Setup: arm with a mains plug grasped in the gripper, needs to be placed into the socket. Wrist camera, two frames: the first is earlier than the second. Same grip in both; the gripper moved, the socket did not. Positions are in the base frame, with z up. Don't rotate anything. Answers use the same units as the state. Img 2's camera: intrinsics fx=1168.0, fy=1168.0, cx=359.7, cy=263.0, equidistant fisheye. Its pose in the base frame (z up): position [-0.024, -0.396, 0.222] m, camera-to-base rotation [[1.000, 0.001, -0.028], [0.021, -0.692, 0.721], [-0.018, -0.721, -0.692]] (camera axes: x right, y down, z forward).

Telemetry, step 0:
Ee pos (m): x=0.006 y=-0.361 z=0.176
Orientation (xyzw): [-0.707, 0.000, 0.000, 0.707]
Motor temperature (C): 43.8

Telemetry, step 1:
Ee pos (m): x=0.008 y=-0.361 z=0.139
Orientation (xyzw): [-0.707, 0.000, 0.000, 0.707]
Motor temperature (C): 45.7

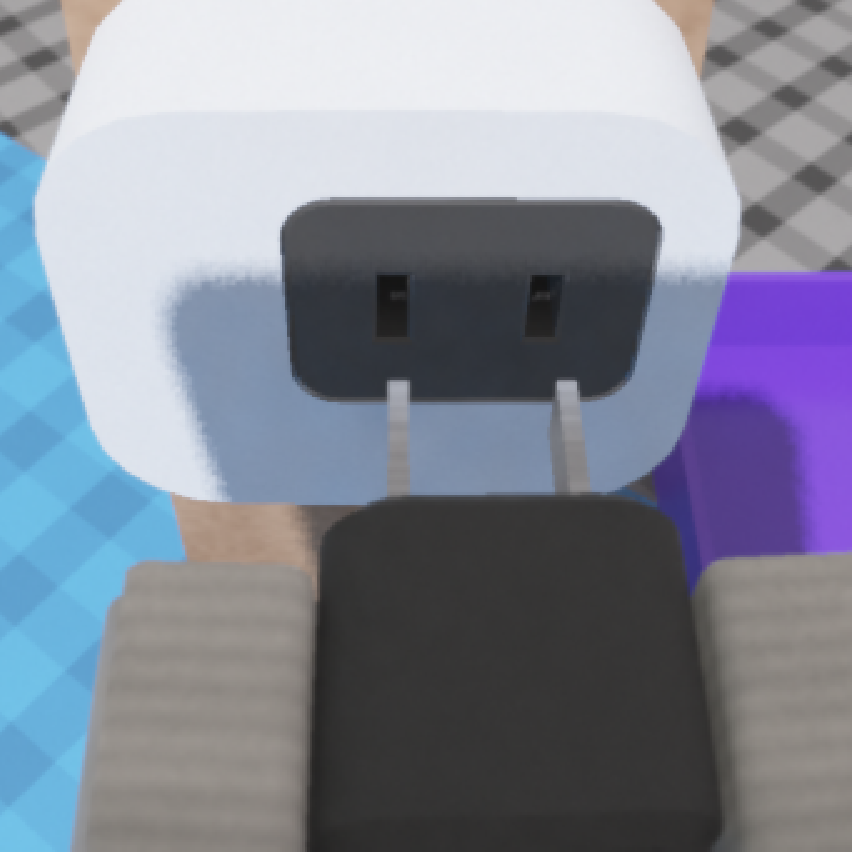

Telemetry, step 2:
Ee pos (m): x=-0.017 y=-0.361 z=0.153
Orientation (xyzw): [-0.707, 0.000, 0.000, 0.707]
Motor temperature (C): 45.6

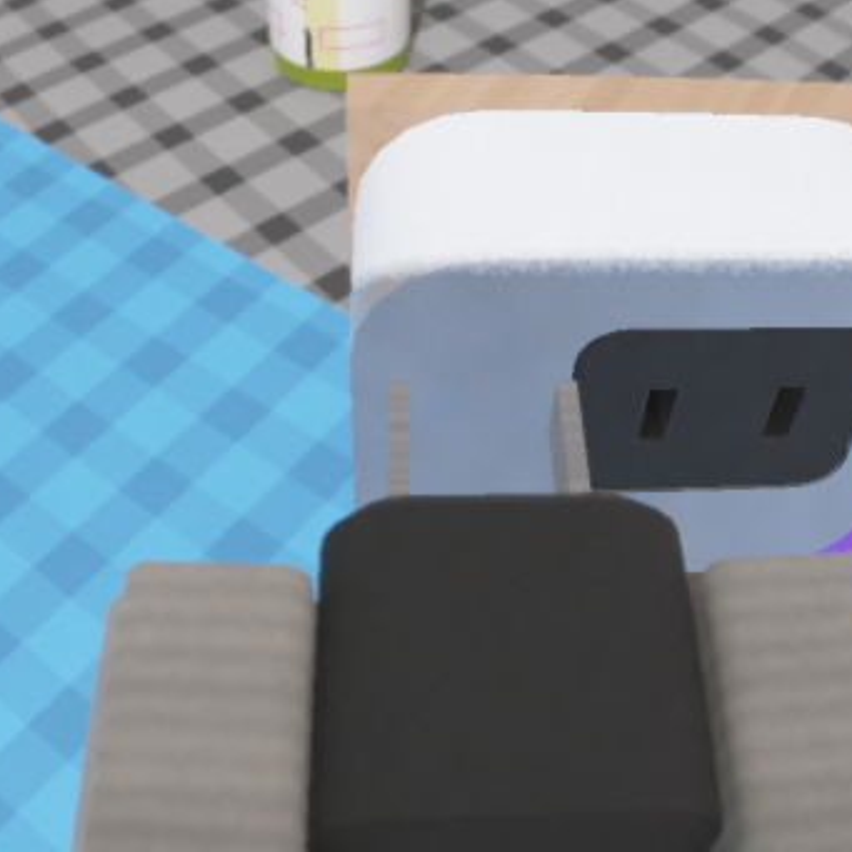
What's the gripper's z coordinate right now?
0.153
